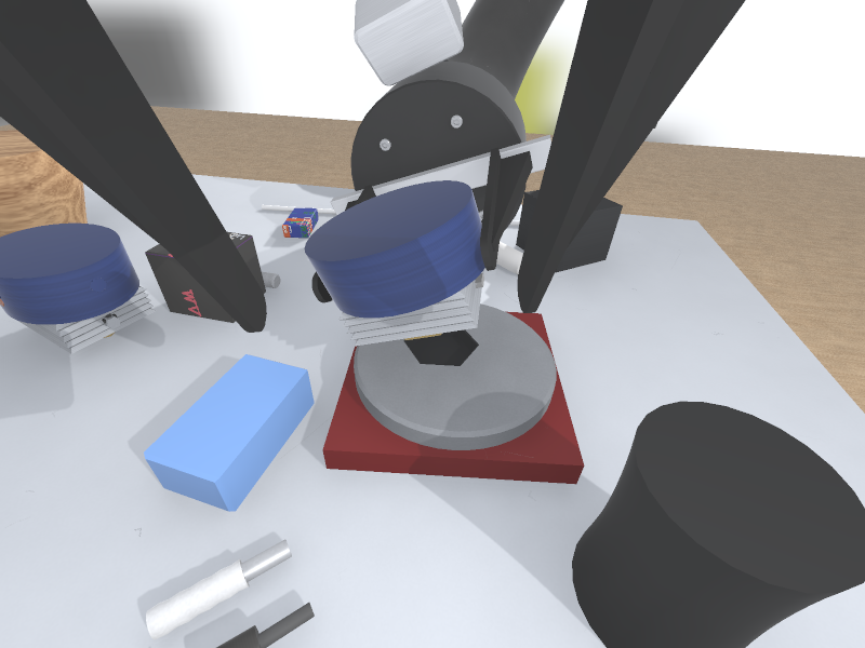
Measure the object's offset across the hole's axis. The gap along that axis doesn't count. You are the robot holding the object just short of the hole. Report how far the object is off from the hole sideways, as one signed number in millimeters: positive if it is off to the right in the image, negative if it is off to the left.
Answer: -5.5 mm
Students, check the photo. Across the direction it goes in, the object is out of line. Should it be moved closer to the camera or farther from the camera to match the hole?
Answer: Farther
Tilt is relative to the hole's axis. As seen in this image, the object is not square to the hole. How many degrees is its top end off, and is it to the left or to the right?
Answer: 20.7 degrees, to the left
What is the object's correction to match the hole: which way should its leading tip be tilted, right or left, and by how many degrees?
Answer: Left, 20.7 degrees
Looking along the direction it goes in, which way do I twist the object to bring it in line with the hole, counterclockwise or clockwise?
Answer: Twist it 7.2° counterclockwise.
